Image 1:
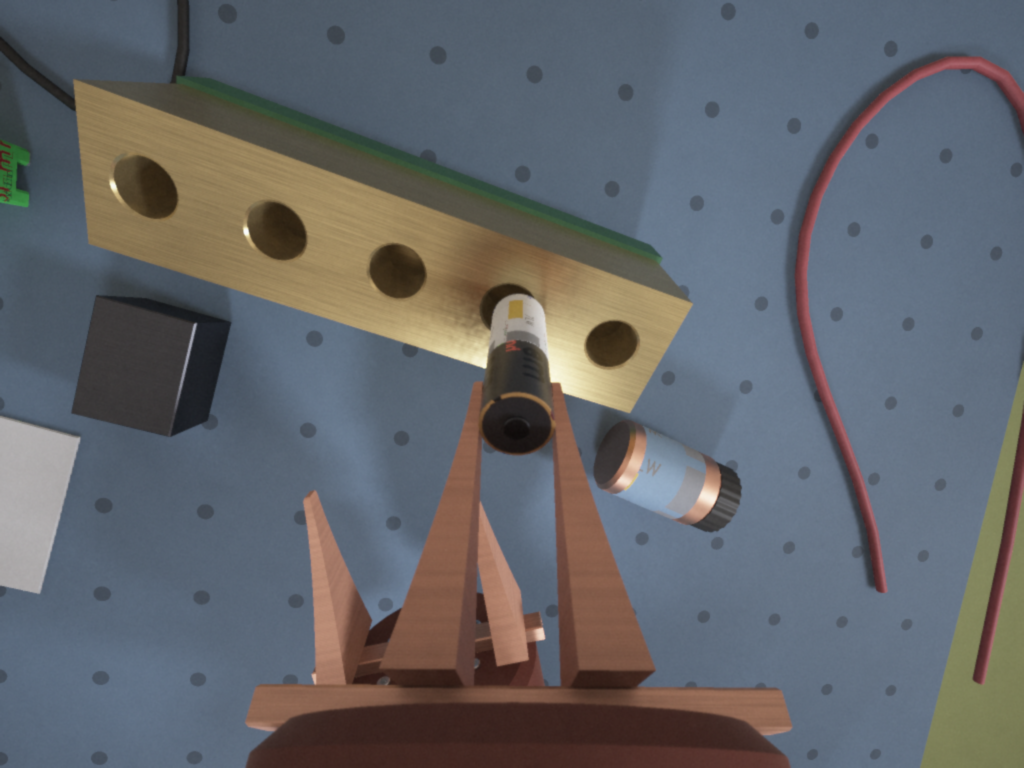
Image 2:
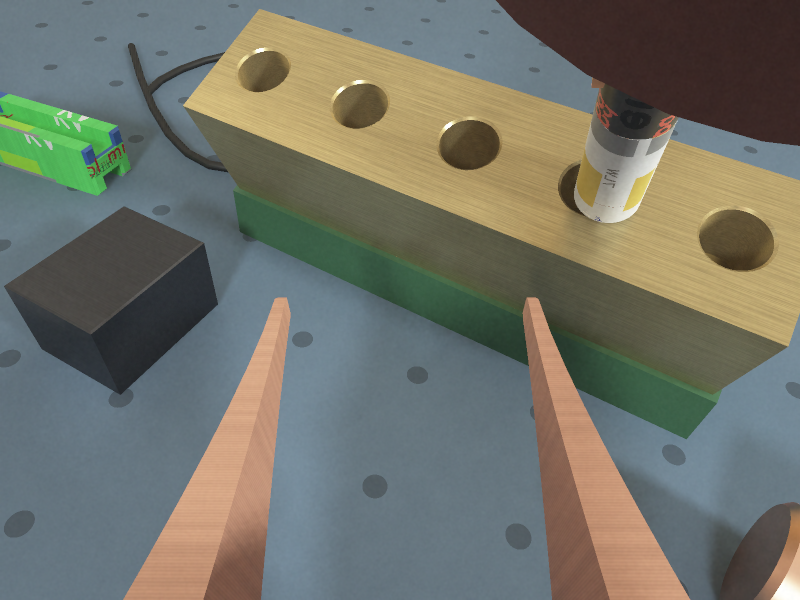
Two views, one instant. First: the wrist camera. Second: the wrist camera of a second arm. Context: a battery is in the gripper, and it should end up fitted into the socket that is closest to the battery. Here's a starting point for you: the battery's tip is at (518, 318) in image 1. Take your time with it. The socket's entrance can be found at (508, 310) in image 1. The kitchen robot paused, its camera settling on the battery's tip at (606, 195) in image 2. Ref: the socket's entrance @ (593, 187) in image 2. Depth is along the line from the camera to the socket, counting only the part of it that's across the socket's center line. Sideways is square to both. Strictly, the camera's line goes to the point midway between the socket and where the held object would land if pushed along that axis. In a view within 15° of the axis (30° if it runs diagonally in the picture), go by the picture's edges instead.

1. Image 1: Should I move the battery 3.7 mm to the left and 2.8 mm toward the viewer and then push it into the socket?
Yes. It's already straight, so go ahead.
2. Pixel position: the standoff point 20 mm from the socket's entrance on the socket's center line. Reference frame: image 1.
(507, 334)
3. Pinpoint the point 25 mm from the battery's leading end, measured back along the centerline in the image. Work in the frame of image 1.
(518, 350)
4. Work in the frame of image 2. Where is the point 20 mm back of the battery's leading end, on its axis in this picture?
(621, 152)
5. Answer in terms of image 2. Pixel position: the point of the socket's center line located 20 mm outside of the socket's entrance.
(607, 143)
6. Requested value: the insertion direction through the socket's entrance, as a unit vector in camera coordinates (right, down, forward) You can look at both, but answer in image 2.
[0.13, 0.38, 0.91]
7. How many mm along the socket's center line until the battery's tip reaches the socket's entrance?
0.2 mm
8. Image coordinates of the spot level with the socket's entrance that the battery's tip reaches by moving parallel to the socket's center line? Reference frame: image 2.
(606, 196)
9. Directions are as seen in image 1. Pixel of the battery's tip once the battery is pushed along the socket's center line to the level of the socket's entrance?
(518, 318)
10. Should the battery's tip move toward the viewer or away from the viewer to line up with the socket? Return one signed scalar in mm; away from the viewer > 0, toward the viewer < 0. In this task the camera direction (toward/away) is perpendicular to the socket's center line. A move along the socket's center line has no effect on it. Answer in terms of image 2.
1.9
